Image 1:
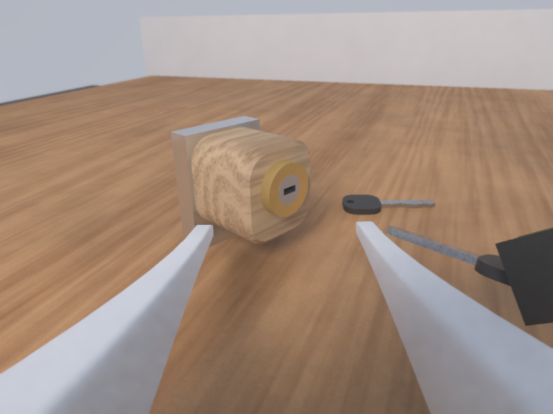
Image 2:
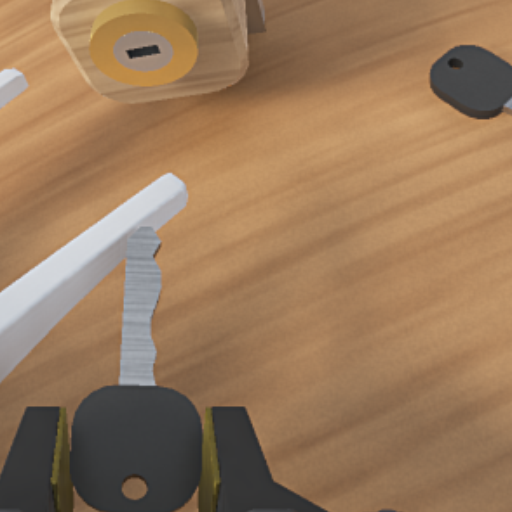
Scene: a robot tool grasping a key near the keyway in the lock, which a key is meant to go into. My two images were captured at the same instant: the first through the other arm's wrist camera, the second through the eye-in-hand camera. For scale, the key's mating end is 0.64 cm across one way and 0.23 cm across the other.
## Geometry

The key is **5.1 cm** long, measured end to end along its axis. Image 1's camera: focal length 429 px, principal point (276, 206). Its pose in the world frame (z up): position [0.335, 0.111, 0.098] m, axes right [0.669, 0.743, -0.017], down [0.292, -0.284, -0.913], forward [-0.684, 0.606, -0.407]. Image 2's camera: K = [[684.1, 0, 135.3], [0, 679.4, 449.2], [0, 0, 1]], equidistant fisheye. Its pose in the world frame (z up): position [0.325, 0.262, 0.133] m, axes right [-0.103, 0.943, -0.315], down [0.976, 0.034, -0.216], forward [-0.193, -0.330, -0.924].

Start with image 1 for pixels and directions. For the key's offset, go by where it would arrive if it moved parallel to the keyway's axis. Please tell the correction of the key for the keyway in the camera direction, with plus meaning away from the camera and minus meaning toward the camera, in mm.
-3 mm

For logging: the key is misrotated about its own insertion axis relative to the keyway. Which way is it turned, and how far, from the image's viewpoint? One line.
clockwise 18 degrees

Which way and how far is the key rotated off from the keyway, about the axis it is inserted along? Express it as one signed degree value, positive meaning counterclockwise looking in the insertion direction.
-18°
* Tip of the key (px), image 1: (388, 228)
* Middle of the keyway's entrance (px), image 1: (289, 190)
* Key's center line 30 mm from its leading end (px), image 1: (480, 260)
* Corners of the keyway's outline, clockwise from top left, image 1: (283, 189), (295, 184), (295, 190), (283, 195)
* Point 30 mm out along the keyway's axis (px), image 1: (352, 211)
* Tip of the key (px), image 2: (146, 229)
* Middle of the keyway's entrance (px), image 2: (143, 51)
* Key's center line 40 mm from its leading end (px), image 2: (136, 448)
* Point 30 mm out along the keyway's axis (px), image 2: (135, 162)
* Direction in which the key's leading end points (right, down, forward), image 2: [0.04, -0.98, 0.21]
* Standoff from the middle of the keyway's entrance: 44 mm
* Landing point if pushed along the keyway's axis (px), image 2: (155, 58)
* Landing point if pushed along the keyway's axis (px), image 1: (292, 195)
